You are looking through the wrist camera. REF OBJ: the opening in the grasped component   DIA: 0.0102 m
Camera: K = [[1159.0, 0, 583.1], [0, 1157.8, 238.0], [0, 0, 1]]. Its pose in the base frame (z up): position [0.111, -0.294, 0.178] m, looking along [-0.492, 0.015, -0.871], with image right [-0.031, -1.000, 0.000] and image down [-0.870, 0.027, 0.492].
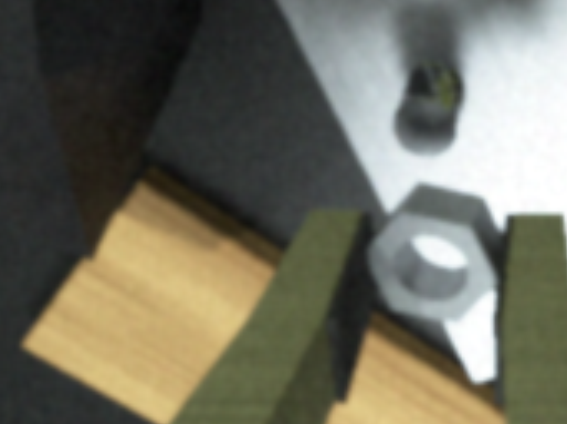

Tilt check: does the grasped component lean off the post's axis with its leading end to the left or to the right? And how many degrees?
7 degrees right
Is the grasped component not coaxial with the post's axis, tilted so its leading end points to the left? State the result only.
no
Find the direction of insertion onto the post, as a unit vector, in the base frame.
[0.00, 0.00, -1.00]
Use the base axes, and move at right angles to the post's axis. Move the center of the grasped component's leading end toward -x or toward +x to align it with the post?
+x
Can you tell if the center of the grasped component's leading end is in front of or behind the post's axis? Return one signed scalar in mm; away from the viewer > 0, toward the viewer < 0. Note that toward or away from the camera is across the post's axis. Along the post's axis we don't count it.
6.2
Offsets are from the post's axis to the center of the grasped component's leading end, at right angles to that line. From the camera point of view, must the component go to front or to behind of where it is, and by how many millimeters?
To front, 6.2 mm
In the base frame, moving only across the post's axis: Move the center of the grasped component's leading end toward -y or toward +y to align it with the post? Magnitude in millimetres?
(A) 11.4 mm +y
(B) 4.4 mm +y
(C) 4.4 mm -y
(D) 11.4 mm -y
B
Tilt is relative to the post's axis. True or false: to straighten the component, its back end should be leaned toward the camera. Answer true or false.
true
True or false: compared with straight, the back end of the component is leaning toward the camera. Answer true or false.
false
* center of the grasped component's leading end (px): (446, 235)
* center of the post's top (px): (425, 129)
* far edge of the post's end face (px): (418, 157)
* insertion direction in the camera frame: [0.00, -0.49, 0.87]
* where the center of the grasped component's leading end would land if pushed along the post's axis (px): (459, 176)
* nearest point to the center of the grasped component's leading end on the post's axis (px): (408, 185)
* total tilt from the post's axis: 10 degrees
